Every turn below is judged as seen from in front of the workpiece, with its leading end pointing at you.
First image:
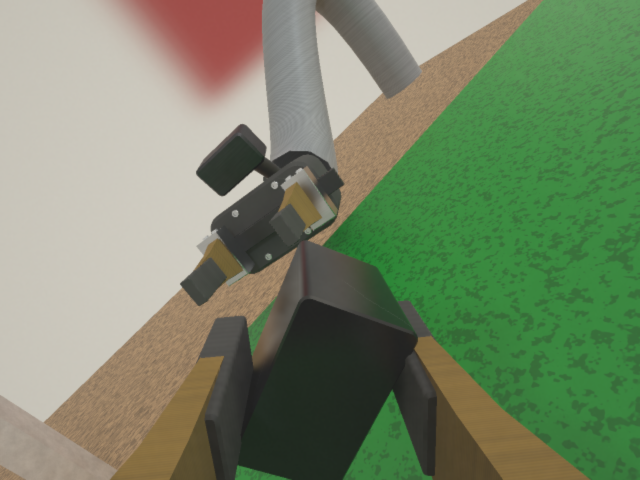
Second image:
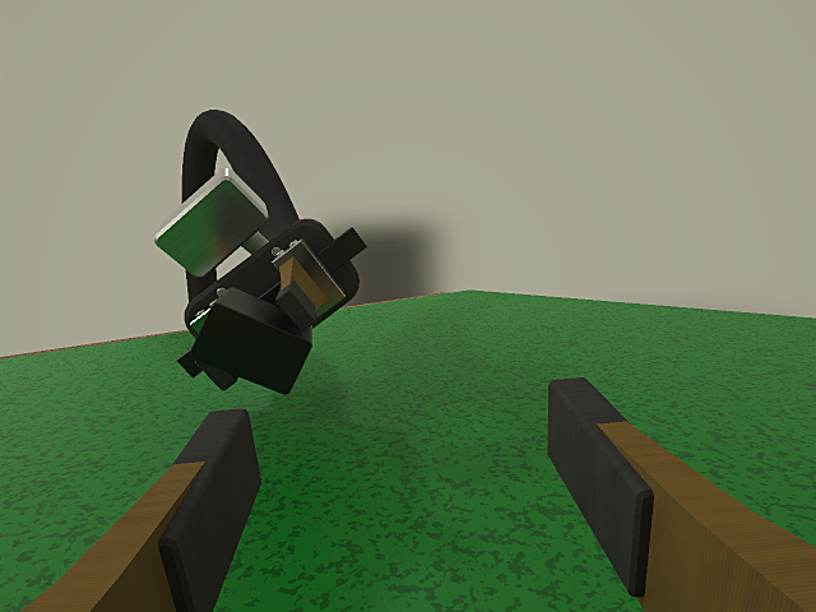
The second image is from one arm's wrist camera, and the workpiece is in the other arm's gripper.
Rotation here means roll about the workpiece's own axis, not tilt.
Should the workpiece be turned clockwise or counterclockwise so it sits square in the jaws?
Clockwise
